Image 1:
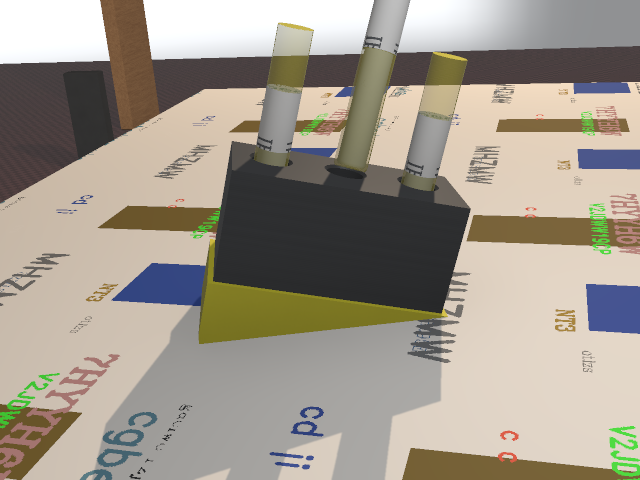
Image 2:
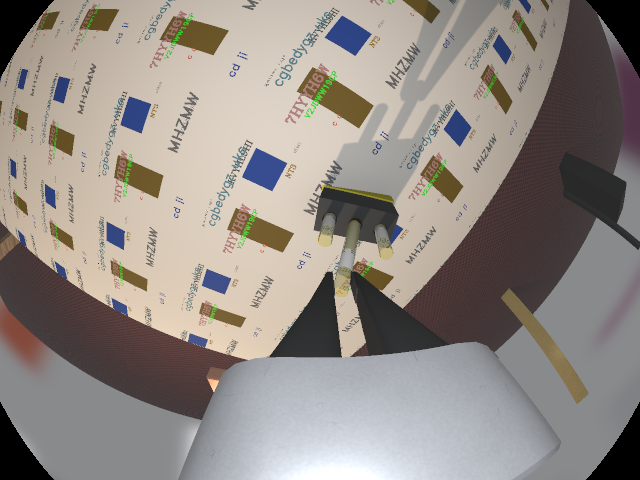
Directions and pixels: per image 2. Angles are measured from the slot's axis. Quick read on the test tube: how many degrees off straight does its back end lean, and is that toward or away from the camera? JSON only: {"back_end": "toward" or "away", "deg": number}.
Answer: {"back_end": "away", "deg": 13}

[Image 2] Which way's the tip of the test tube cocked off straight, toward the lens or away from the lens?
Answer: Toward

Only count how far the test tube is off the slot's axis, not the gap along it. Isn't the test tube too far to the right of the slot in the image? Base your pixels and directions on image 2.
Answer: No

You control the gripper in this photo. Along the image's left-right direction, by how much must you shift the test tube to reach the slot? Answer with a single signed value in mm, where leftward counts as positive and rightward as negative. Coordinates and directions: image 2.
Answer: -0.7 mm

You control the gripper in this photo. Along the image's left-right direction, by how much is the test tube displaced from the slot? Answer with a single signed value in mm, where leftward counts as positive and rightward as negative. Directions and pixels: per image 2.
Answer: +0.7 mm

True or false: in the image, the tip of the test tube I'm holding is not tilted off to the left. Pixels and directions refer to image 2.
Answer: True

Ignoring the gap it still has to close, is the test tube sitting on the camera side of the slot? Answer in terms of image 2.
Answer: Yes
